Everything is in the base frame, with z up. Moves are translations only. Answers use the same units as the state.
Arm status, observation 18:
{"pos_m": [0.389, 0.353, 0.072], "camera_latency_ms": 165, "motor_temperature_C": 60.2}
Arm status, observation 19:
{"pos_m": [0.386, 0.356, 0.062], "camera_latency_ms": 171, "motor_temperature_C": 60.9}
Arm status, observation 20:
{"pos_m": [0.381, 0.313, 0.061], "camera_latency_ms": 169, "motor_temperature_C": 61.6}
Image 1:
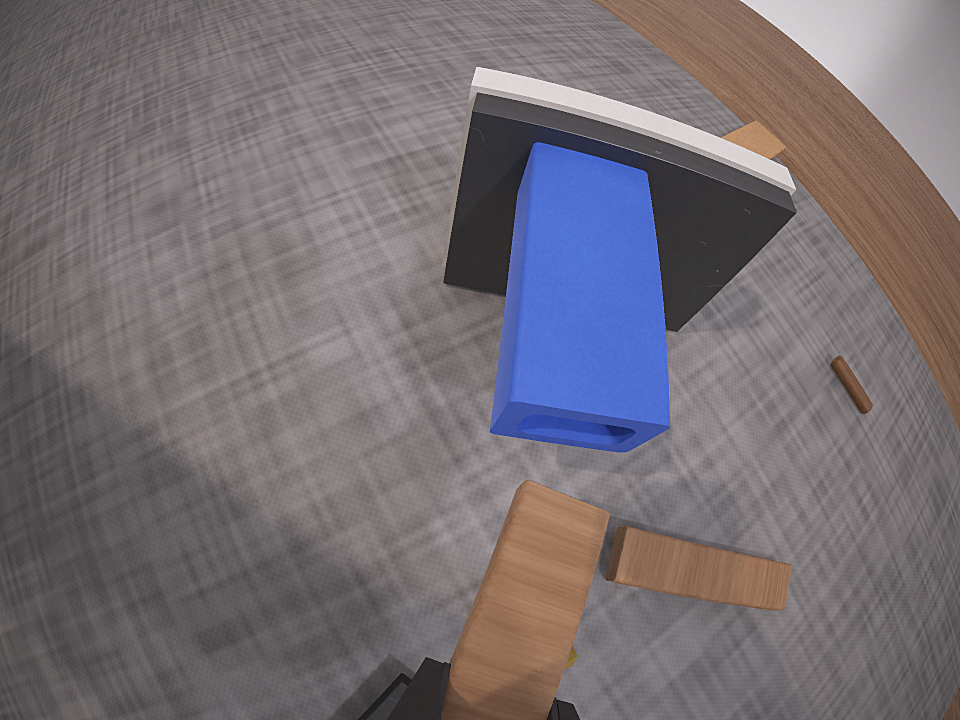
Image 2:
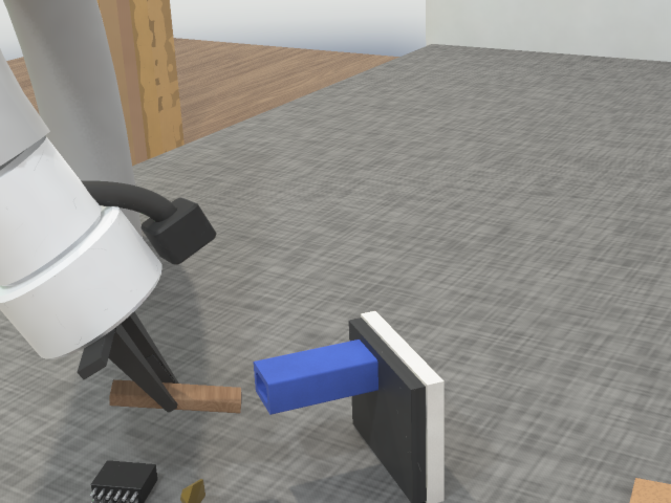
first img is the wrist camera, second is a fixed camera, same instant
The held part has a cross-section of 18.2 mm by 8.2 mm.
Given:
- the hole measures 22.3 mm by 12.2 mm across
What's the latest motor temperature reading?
61.6 C
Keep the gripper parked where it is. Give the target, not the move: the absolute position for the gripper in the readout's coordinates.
[0.381, 0.313, 0.061]
